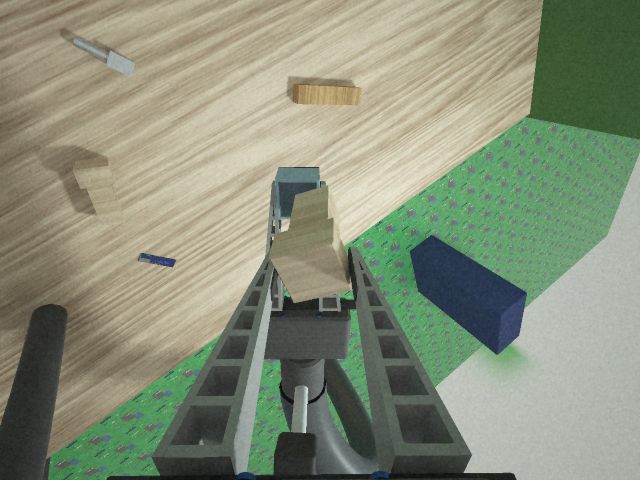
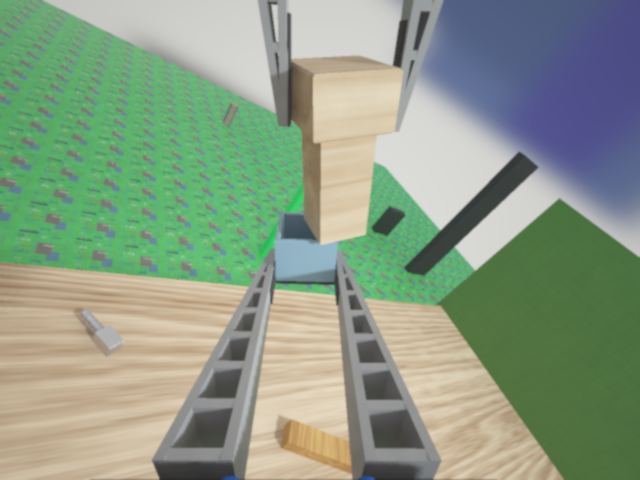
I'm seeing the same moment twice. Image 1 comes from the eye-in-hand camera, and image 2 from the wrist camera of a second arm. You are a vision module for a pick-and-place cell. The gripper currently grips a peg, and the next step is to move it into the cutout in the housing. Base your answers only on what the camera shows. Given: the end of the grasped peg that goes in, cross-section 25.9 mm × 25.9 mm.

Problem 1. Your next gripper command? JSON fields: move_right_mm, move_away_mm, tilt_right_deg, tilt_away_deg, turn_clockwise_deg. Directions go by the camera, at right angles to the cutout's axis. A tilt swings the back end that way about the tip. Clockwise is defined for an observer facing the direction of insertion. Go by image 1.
{"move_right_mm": -15.0, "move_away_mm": -2.1, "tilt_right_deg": 2, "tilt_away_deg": -5, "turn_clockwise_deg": 20}
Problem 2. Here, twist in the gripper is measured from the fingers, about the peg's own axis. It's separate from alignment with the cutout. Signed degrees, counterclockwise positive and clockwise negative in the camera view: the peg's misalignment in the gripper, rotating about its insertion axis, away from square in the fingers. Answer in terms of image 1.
20°
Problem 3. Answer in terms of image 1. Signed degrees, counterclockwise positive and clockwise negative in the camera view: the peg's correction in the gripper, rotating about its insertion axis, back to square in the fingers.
-20°
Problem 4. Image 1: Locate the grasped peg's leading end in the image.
(317, 204)
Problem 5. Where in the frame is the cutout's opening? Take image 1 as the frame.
(297, 200)
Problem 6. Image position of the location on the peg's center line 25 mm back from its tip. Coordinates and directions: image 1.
(316, 222)
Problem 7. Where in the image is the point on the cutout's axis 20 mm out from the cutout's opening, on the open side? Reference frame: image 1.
(296, 211)
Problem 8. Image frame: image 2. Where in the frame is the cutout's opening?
(306, 225)
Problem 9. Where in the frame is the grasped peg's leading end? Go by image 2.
(333, 226)
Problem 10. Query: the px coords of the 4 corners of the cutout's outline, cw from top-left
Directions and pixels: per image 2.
(284, 213), (330, 214), (332, 239), (279, 238)
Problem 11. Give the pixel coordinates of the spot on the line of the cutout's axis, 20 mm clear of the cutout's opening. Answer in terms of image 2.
(307, 193)
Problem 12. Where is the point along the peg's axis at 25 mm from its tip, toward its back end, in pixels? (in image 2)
(335, 185)
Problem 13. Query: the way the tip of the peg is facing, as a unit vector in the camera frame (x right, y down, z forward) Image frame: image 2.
[-0.01, 0.79, 0.61]
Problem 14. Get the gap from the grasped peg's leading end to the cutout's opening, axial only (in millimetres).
1.9
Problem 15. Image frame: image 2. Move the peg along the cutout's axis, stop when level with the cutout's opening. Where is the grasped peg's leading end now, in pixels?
(333, 229)
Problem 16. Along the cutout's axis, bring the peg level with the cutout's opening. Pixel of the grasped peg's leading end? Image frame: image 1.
(317, 203)
